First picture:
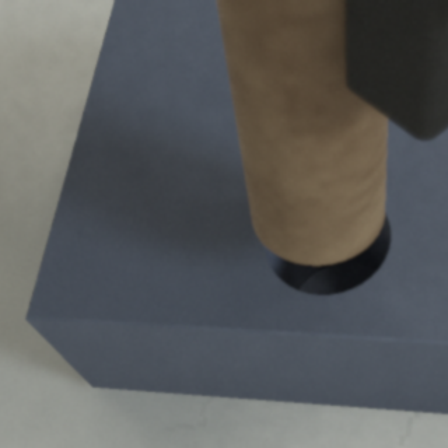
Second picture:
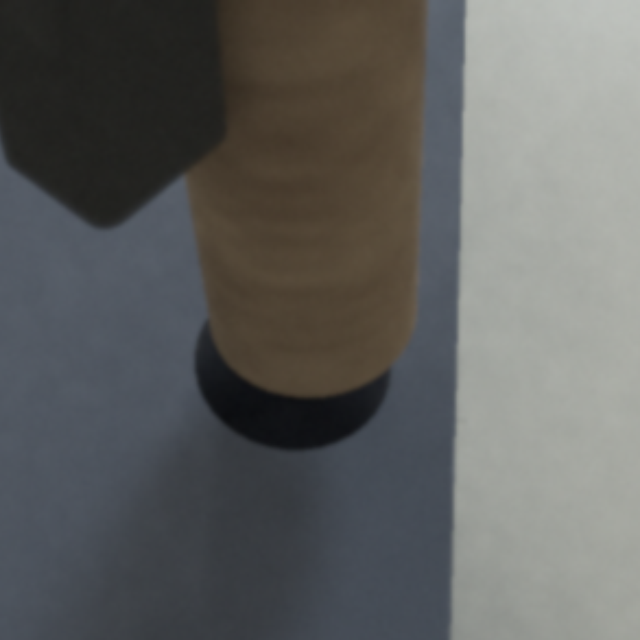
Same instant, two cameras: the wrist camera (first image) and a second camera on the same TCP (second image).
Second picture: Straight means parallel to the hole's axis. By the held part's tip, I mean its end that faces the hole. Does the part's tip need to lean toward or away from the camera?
It needs to lean away from the camera.
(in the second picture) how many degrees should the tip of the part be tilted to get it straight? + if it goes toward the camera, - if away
-4°
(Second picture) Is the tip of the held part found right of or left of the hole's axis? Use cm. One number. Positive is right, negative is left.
0.12
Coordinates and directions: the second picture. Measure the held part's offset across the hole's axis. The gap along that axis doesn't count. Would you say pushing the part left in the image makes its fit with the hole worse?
No
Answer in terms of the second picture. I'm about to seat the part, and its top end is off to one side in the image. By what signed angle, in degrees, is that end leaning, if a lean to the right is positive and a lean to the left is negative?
-8°
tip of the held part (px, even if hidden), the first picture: (318, 221)
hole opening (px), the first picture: (327, 238)
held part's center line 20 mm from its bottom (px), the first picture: (310, 95)
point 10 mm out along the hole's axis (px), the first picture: (316, 194)
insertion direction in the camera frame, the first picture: [0.16, 0.41, 0.90]
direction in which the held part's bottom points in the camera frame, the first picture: [0.07, 0.52, 0.85]
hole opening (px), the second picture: (292, 362)
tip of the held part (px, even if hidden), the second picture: (313, 326)
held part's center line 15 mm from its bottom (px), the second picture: (304, 192)
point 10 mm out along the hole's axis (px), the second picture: (302, 293)
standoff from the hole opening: 0.59 cm
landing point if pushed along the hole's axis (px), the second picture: (307, 365)
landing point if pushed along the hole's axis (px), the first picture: (325, 246)
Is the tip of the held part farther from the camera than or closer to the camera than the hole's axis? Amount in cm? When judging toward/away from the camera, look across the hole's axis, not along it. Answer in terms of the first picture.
0.11 cm closer
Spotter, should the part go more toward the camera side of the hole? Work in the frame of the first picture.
No
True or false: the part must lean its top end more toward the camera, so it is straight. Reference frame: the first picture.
True
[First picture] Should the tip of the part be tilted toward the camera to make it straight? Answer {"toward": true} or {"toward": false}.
{"toward": false}
